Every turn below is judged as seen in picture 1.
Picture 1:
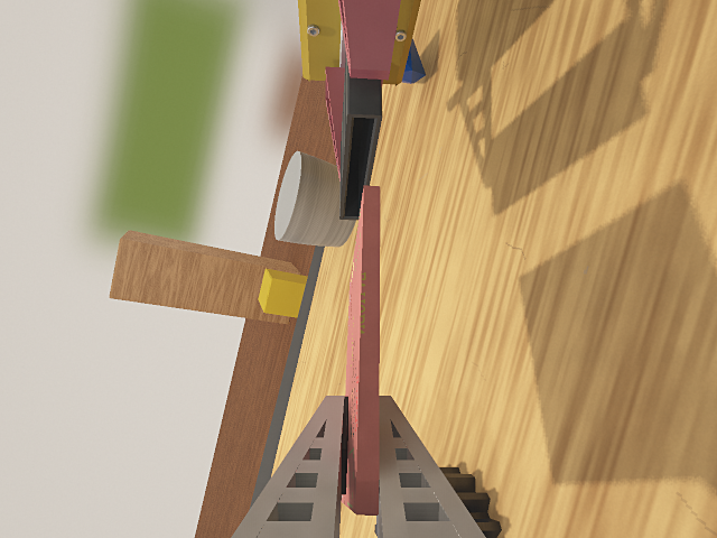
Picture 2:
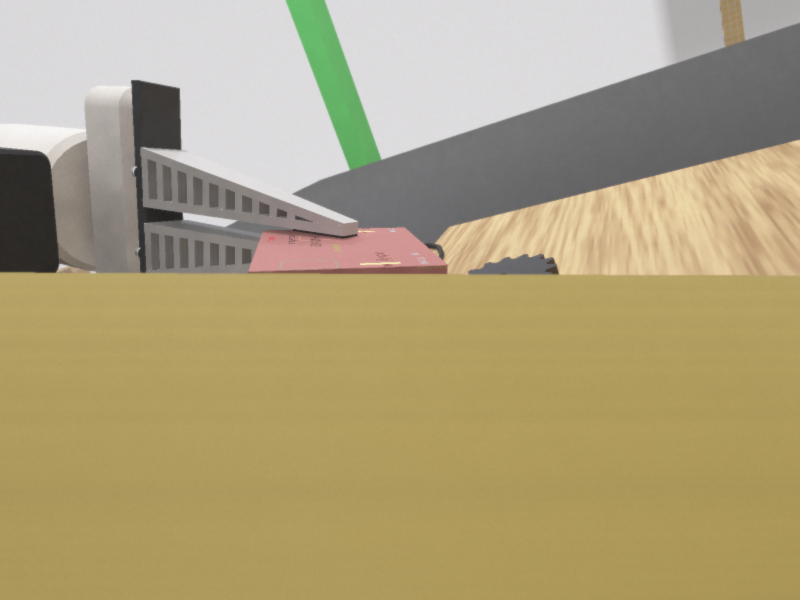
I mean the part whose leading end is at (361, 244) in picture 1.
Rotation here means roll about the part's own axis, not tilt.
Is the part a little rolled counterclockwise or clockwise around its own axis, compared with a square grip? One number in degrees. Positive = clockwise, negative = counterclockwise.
4
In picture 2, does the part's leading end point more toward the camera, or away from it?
toward
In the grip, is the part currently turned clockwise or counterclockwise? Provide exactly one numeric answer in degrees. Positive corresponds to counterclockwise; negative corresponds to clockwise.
-4
